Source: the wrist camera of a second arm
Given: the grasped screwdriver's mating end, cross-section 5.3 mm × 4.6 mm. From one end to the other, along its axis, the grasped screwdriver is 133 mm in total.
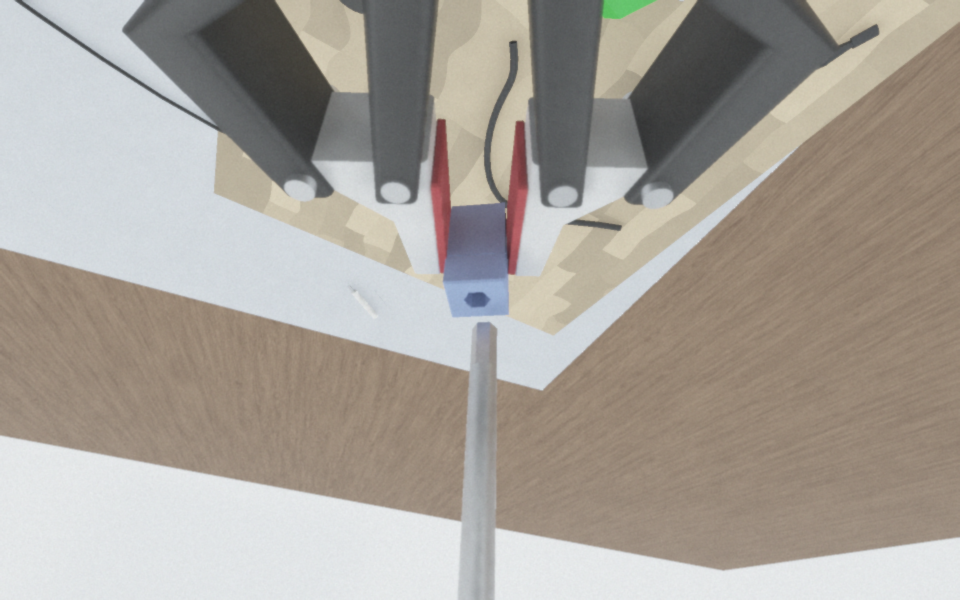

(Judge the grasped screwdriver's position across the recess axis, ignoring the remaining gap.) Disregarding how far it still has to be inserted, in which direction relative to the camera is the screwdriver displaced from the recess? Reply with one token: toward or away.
away
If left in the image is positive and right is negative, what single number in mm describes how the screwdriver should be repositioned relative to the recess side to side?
+1.8 mm
